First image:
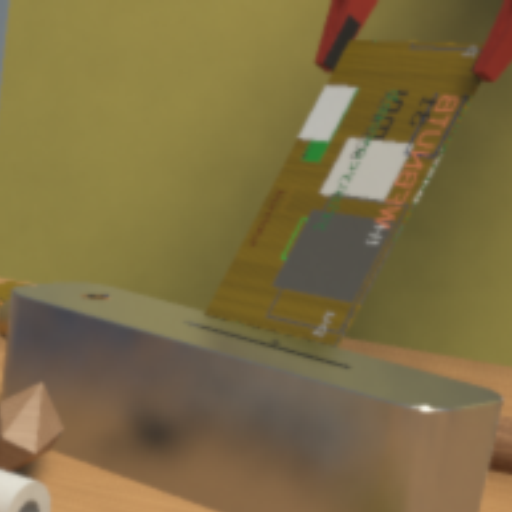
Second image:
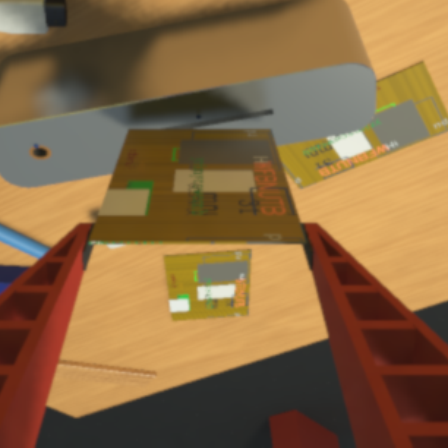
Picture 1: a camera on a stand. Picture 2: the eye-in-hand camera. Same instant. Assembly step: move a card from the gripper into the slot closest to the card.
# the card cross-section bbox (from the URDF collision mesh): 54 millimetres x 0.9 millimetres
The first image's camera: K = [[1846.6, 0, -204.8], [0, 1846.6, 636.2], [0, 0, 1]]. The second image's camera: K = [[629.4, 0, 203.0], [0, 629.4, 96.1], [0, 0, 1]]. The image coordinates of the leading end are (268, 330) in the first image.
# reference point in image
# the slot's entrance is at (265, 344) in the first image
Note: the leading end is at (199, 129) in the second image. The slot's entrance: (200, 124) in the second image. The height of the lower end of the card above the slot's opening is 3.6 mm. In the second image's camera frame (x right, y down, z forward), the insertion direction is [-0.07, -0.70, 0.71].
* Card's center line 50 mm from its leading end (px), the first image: (357, 163)
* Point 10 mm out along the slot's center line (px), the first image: (271, 307)
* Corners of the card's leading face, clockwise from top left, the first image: (207, 315), (332, 345), (334, 346), (209, 316)
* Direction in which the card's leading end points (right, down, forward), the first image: [-0.46, 0.88, 0.07]
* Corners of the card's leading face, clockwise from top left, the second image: (132, 128), (267, 128), (267, 131), (132, 131)
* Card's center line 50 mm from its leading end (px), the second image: (198, 183)
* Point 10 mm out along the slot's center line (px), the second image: (202, 143)
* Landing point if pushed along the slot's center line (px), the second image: (199, 122)
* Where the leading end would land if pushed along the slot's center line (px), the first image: (266, 343)
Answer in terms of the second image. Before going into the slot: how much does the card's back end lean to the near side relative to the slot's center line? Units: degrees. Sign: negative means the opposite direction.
29
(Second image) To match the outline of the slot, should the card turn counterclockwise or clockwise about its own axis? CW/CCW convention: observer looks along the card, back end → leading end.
Counterclockwise
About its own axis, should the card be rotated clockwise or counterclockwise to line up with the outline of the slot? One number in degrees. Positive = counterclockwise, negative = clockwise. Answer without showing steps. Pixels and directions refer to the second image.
12
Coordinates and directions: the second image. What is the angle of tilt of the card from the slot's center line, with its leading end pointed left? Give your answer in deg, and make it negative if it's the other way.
-2
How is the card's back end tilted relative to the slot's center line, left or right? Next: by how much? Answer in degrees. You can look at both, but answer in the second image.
Left, 2 degrees
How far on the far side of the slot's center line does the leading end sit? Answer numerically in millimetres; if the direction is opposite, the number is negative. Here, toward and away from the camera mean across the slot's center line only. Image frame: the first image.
1.0
